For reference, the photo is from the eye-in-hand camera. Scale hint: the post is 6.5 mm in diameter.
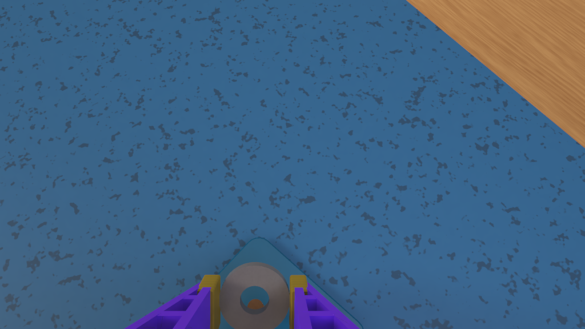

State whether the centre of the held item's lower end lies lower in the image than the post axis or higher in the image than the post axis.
higher
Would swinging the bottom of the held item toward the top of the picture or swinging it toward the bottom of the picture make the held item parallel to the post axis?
down
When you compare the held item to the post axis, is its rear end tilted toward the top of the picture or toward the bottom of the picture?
down
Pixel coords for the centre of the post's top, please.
(255, 307)
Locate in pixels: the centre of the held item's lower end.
(255, 295)
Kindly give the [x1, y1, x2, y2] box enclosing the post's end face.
[247, 298, 263, 315]
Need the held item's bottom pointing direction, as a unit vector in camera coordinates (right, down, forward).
[-0.03, -0.07, 1.00]
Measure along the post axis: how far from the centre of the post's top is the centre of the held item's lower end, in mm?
Unclear from nearly end-on: probably 0 to 12 mm. A side view would help.
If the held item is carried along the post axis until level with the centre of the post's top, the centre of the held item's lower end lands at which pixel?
(257, 297)
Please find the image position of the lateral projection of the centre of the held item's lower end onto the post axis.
(253, 305)
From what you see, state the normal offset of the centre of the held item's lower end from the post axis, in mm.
3.7
